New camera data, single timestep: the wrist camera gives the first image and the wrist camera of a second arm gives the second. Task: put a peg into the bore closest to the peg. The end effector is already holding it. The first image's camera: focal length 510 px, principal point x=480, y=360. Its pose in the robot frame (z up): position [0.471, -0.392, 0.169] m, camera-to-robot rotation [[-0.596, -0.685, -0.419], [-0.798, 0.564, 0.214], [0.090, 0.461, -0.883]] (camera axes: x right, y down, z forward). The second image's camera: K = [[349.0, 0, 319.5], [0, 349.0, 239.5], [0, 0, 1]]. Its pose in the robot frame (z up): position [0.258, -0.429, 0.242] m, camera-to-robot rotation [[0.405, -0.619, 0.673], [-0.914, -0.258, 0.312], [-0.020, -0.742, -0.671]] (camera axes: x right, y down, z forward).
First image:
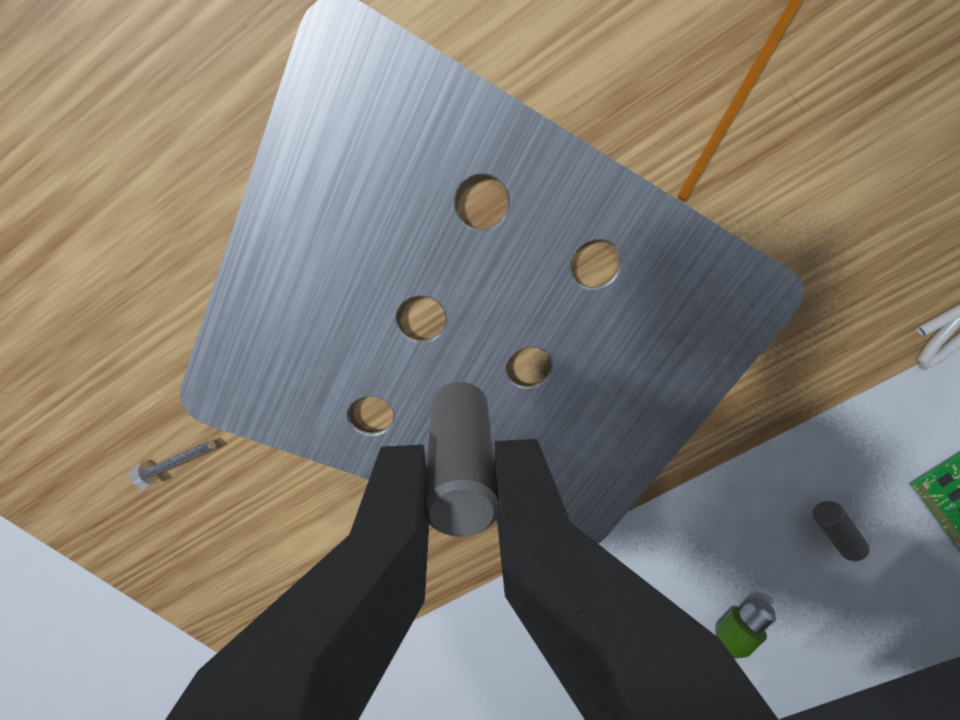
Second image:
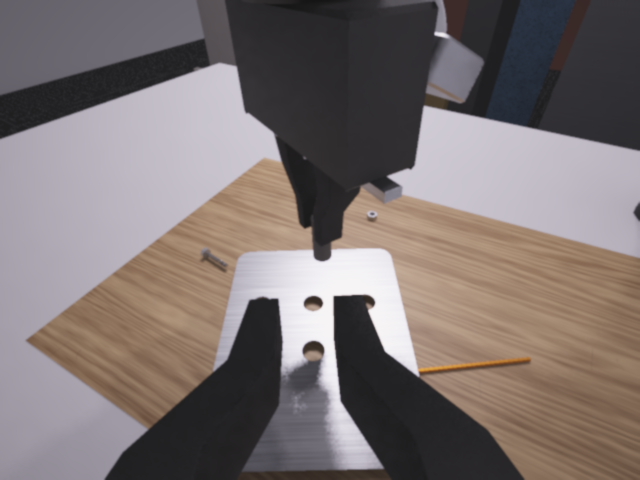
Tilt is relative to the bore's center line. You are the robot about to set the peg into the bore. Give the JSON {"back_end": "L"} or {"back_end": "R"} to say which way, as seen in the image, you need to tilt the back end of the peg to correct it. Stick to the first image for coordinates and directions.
{"back_end": "R"}
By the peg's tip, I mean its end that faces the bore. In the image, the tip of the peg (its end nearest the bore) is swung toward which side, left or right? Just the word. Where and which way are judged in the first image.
right
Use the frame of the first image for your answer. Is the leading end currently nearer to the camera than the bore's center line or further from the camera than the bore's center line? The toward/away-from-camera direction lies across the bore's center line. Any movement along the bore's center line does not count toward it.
Nearer
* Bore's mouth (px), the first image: x=421, y=319
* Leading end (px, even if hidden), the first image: x=459, y=403
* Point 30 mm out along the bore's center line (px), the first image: x=420, y=360
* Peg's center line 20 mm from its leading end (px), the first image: x=460, y=458
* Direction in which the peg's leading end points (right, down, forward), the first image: [-0.05, -0.46, 0.89]
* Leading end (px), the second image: x=322, y=256
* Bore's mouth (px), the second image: x=313, y=303
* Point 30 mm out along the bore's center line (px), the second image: x=312, y=279
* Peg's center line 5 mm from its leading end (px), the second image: x=322, y=251
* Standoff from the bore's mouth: 61.0 mm
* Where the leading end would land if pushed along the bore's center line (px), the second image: x=323, y=309
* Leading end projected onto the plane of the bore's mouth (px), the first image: x=449, y=307
